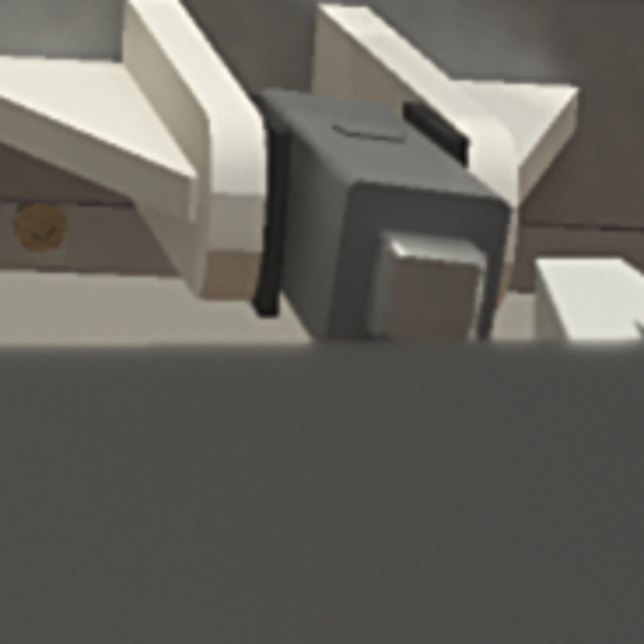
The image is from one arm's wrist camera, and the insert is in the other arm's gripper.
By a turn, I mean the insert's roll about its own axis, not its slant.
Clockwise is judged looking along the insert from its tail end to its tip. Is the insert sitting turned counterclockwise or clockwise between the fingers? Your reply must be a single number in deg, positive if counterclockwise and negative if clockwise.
4
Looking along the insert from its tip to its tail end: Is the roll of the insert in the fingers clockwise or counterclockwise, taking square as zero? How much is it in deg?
4° clockwise
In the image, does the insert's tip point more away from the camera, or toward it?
Toward
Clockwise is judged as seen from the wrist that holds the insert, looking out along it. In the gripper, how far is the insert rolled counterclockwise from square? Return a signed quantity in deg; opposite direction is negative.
4
